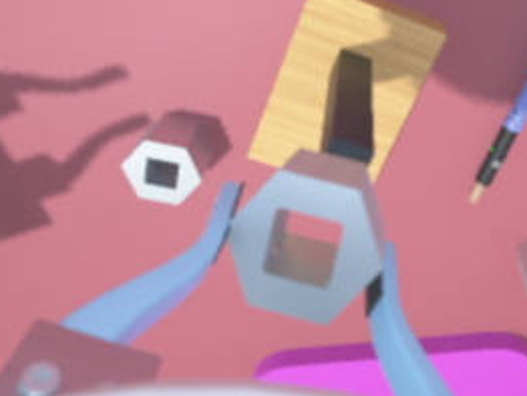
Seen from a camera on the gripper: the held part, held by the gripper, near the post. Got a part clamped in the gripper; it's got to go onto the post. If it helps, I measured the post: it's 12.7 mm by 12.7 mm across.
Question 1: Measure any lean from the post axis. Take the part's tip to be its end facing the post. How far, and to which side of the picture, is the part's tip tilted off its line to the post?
5° to the right

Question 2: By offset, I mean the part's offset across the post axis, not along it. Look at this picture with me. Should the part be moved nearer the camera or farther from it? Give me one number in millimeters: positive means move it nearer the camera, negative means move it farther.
-2.9 mm

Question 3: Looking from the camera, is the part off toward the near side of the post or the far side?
Near side

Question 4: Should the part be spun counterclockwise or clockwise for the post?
Clockwise

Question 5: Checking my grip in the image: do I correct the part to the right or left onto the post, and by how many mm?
Right, 5.4 mm

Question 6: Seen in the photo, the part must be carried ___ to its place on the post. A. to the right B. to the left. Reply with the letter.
A

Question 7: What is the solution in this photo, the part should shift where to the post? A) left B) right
B

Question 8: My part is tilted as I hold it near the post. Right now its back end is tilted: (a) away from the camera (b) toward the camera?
b

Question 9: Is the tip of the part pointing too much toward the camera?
No
